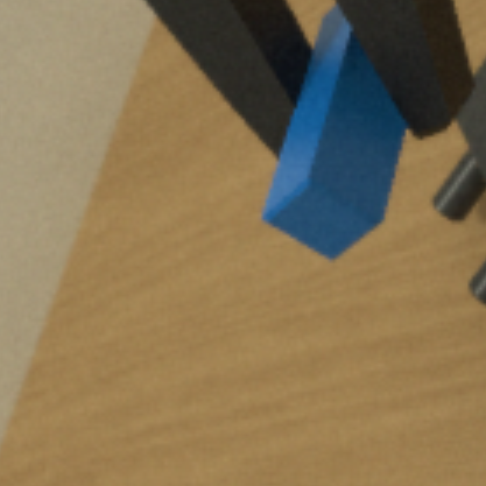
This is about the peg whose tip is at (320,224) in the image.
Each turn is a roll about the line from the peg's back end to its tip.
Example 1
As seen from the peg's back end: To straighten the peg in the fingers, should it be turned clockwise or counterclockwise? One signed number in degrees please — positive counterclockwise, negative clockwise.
20
